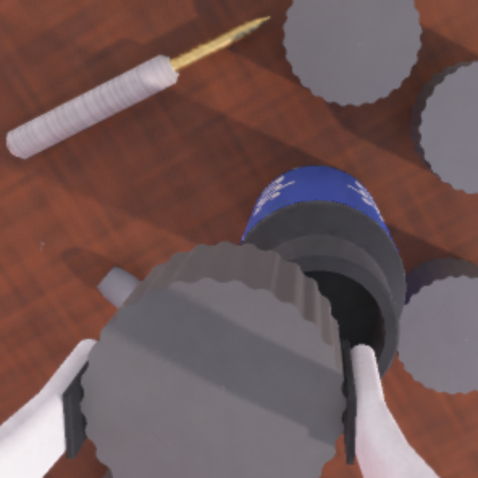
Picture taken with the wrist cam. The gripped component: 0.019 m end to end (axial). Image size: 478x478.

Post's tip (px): (318, 334)
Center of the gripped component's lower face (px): (229, 348)
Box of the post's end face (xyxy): [241, 259, 396, 405]
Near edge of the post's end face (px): (329, 260)
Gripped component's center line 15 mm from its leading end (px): (217, 392)
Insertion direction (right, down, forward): [0.00, -0.18, 0.98]
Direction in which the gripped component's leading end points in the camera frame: [0.00, -0.18, 0.98]
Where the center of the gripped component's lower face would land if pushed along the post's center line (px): (237, 319)
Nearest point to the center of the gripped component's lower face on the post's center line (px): (319, 364)
